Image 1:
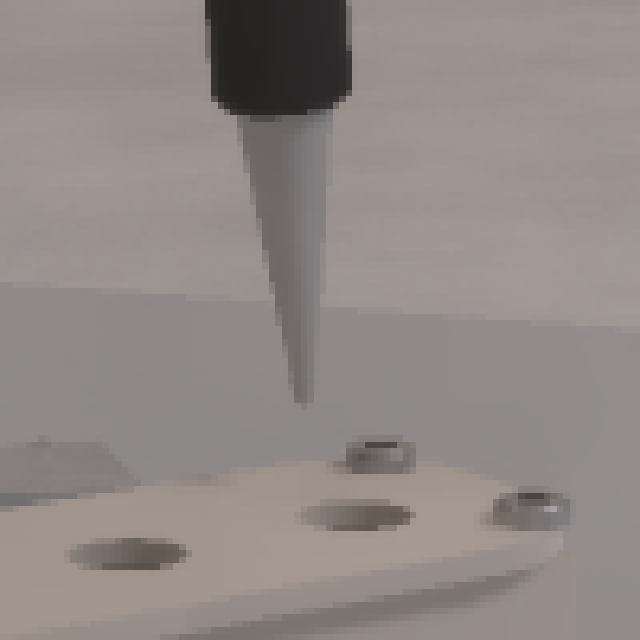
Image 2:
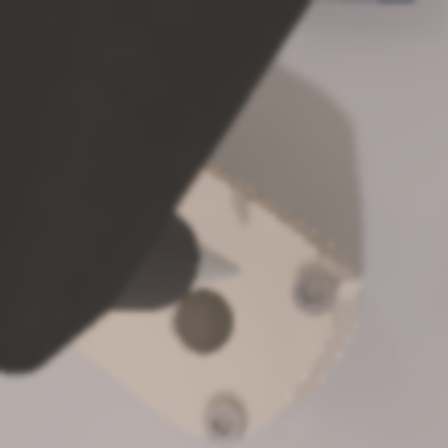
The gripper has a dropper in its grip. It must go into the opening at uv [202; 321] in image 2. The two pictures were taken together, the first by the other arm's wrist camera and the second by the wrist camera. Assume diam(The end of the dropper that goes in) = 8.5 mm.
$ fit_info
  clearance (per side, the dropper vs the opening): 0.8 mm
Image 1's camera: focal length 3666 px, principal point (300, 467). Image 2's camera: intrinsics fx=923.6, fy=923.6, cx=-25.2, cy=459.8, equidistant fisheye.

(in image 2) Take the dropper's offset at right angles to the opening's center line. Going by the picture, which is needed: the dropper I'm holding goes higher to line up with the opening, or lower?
lower

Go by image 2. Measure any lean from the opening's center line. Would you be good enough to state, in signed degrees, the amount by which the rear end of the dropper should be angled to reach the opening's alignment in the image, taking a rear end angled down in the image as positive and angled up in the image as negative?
+2°

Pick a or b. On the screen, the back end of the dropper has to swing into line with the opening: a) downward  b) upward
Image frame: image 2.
a

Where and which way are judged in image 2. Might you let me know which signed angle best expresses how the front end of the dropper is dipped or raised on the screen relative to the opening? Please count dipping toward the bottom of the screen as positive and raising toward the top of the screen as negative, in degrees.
+2°

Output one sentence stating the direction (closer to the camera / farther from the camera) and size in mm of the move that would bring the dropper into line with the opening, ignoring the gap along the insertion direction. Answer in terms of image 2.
Move it 8 mm farther from the camera.

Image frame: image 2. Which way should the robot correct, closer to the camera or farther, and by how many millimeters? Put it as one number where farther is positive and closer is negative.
+8 mm

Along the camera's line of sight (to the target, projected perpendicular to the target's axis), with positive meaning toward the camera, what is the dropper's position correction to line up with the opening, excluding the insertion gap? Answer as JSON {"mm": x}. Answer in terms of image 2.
{"mm": -8}

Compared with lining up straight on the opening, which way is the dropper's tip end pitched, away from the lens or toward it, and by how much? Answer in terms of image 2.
Toward the lens, 4°

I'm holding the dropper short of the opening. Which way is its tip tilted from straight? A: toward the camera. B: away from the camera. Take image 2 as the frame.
A

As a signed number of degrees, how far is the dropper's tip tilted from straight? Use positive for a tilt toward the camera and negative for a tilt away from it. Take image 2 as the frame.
+4°
